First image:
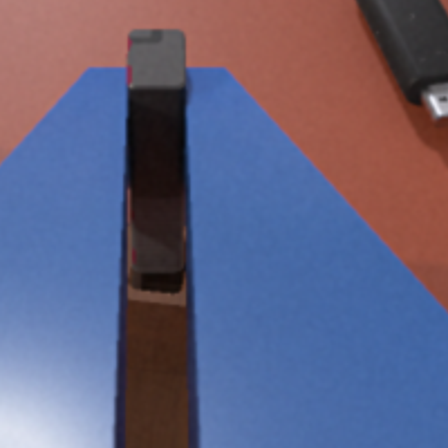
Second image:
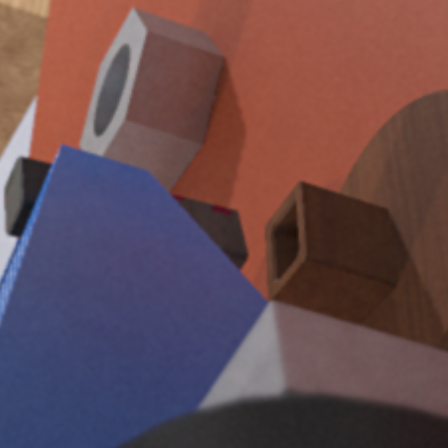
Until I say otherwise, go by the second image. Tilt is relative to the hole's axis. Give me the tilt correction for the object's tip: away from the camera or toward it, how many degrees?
Toward the camera, 3°
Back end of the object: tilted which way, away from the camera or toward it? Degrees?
Toward the camera, 3°
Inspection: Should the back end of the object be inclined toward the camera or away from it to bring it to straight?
The back end should be inclined 3° away from the camera.
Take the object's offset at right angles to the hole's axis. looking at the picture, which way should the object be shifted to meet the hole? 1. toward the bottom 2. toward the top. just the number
2
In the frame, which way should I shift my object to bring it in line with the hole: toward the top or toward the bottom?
top
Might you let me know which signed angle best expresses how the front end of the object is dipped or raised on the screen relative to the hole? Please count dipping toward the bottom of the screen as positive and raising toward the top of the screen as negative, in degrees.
-3°
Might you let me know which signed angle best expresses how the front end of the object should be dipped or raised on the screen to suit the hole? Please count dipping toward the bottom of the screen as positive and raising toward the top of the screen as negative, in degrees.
+3°
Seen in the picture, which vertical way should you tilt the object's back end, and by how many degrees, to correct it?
Up, 3°
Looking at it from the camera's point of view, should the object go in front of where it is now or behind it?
behind
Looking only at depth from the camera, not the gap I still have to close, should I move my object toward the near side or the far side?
Toward the far side.
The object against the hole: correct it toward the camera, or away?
away
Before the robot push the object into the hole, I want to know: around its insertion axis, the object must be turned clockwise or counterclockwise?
Clockwise
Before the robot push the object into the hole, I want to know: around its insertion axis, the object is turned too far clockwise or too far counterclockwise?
Too far counterclockwise
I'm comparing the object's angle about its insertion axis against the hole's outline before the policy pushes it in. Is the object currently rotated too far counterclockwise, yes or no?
Yes.
